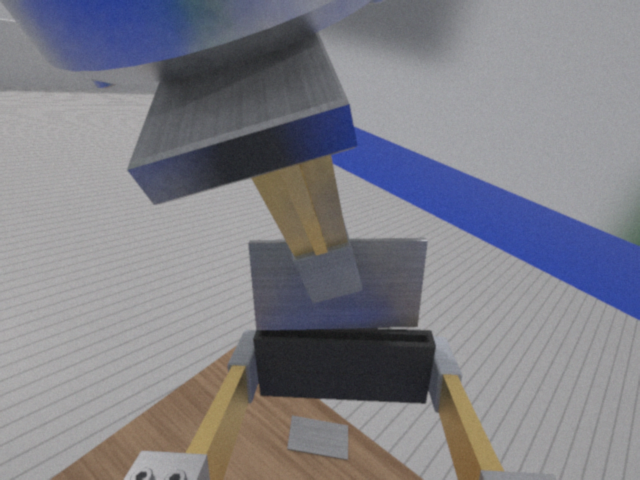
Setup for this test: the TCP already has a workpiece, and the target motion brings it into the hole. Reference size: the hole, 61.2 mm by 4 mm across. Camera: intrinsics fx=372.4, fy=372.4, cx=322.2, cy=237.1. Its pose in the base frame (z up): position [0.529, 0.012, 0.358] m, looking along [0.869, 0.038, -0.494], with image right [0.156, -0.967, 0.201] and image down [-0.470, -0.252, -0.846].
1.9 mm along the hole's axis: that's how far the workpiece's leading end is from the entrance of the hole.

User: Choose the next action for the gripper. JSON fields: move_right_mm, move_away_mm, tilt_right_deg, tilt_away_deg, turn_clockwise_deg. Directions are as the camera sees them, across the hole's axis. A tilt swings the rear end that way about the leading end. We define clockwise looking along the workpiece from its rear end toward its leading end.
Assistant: {"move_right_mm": 2.4, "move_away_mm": -1.8, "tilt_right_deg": 0, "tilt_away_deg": -4, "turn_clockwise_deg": 5}
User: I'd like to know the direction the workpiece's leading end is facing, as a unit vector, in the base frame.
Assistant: [-0.09, -0.22, -0.97]
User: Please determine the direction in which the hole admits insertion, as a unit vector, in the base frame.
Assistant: [-0.01, -0.21, -0.98]
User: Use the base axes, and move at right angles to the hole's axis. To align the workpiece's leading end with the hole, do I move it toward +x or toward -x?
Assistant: -x
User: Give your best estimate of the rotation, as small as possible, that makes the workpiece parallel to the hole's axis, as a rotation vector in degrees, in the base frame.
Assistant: [0, -4, 1]
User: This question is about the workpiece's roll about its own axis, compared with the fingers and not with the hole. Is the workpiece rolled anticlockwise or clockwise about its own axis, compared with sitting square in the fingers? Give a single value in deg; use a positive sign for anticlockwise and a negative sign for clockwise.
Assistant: -8
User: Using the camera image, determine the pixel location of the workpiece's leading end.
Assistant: (337, 326)
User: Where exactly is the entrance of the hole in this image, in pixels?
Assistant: (343, 334)
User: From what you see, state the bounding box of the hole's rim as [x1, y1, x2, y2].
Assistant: [260, 327, 428, 341]
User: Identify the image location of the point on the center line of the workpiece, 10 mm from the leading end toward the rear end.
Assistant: (337, 304)
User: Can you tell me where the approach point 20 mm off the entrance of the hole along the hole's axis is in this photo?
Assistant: (344, 290)
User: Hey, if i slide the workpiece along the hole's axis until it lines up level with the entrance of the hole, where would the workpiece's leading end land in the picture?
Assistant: (337, 330)
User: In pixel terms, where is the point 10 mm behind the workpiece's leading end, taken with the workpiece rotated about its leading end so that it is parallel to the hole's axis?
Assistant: (337, 305)
